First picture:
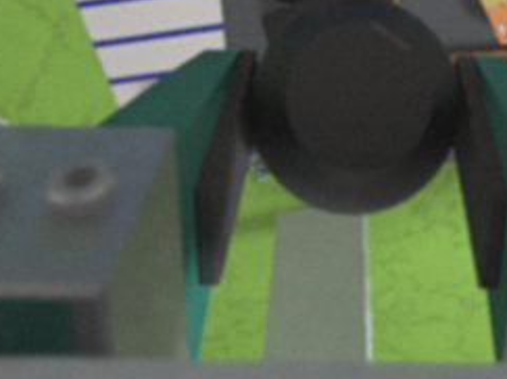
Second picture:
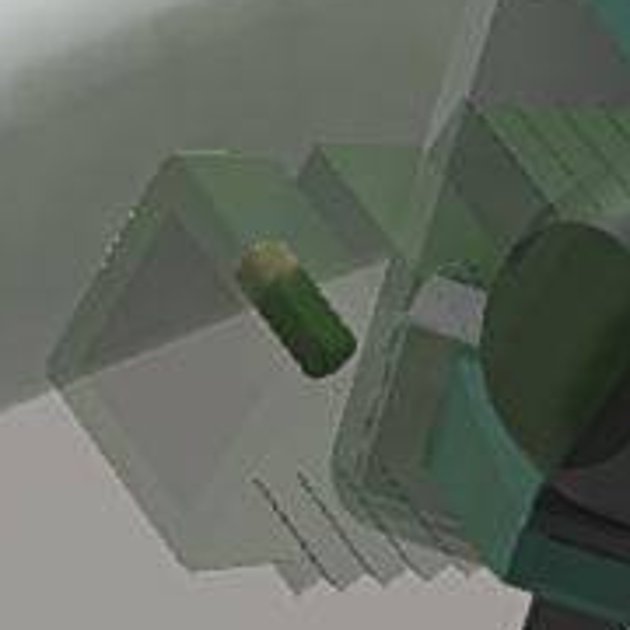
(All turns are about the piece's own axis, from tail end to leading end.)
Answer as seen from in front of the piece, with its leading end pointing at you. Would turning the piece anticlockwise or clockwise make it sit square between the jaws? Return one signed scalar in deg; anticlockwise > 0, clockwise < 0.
21
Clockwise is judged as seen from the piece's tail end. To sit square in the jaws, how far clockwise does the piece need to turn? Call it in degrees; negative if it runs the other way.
21
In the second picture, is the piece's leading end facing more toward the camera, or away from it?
toward
